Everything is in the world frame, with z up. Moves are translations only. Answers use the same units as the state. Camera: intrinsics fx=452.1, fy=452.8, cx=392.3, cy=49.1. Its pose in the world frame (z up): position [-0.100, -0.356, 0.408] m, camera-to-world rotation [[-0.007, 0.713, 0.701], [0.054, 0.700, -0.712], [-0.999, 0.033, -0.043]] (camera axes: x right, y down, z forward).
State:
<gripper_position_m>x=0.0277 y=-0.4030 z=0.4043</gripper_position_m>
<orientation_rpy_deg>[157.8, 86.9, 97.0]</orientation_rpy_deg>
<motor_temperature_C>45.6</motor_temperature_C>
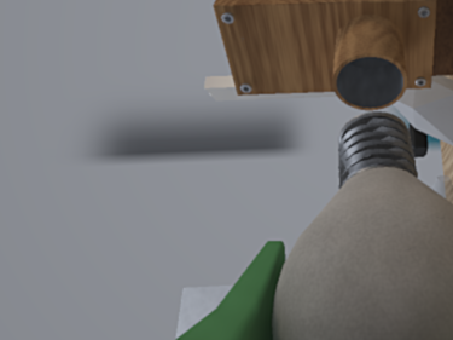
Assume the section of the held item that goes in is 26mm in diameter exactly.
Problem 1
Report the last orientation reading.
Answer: [157.8, 86.9, 97.0]
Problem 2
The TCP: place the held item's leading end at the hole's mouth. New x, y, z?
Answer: x=0.0278 y=-0.4283 z=0.4052
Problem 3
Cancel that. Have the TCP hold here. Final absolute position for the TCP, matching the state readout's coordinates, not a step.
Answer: x=0.0277 y=-0.4030 z=0.4043
